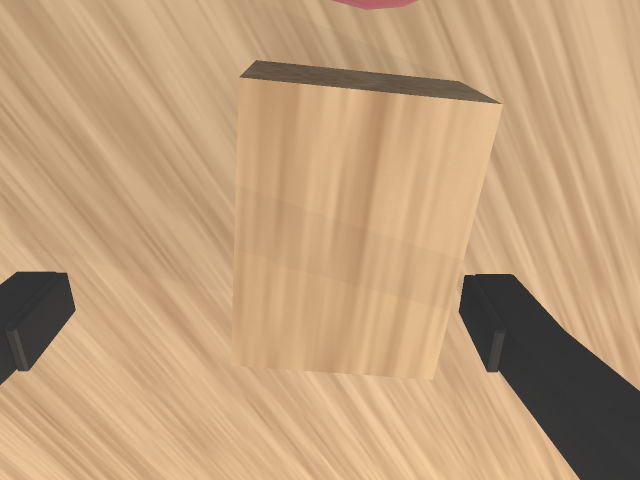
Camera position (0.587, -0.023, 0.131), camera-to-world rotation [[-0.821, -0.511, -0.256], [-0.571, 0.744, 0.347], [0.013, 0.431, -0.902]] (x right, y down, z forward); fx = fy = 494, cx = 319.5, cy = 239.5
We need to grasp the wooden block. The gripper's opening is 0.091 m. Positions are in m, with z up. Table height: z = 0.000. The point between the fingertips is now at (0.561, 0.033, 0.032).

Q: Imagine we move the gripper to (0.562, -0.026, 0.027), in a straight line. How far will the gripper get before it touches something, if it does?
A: All the way

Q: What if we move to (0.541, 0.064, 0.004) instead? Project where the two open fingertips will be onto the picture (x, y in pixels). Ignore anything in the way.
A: (134, 345) and (422, 346)

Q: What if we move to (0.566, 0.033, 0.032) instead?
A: (52, 280) and (445, 283)

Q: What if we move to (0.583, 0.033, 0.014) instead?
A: (22, 212) and (379, 215)

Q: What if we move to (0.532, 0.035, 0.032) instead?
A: (180, 352) and (542, 354)
